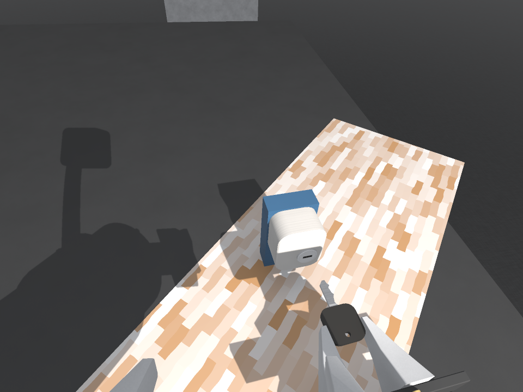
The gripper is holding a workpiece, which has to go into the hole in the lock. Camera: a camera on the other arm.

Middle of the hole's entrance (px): [307, 256]
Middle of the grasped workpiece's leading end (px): [322, 281]
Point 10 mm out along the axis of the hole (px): [311, 266]
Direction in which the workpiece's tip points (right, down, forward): [-0.26, -0.68, 0.69]

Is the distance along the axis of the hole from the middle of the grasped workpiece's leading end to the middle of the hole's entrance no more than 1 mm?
No
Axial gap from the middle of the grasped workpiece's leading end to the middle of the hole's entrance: 25 mm
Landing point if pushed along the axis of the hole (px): [311, 255]

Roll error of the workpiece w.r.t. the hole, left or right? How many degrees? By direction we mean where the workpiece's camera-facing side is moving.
Unclear from this view: probably between 26 degrees left and 22 degrees right. A closer look or another angle would help.

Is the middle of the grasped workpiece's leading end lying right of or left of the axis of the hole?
Right

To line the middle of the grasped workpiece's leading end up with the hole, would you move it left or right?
Left

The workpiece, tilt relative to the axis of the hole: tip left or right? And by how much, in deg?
1 degree left
